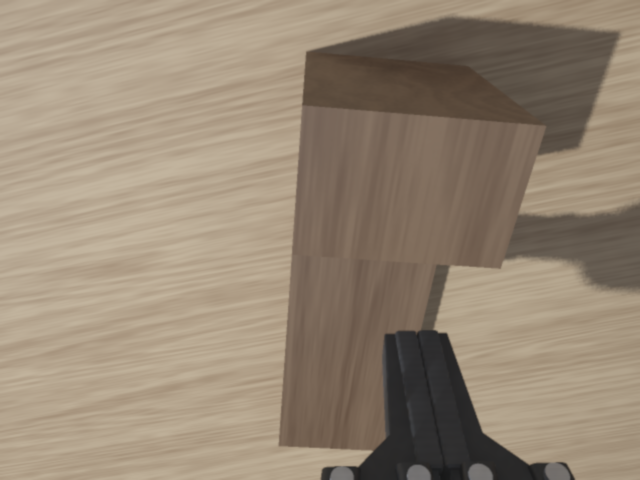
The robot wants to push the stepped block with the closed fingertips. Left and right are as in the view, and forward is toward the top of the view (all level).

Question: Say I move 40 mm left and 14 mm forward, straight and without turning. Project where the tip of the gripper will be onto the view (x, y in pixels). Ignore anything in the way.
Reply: (261, 305)

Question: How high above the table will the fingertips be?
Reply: 51 mm

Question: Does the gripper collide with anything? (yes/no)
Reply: no

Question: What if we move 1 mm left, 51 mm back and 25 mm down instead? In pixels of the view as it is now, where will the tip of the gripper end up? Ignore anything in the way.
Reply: (385, 407)

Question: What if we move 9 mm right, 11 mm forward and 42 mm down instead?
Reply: (422, 232)

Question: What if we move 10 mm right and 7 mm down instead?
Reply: (446, 328)
